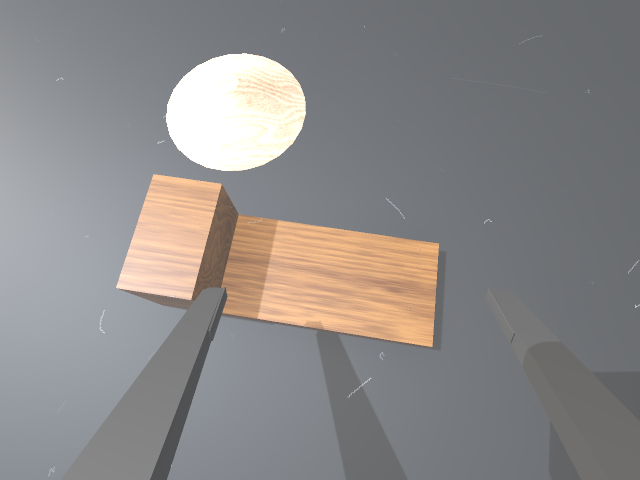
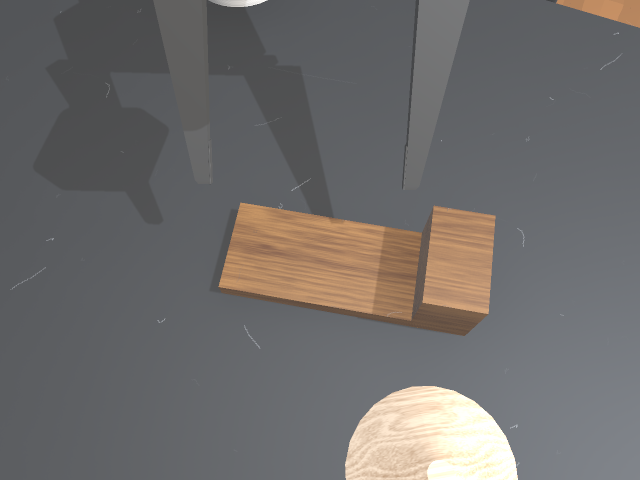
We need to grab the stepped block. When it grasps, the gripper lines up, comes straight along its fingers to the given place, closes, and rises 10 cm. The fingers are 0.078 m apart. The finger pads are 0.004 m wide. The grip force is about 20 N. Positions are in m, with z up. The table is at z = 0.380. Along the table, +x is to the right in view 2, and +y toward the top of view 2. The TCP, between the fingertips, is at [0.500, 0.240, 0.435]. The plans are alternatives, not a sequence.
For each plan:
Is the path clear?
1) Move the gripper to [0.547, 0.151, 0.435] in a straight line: Yes.
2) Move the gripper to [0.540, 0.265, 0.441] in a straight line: Yes.
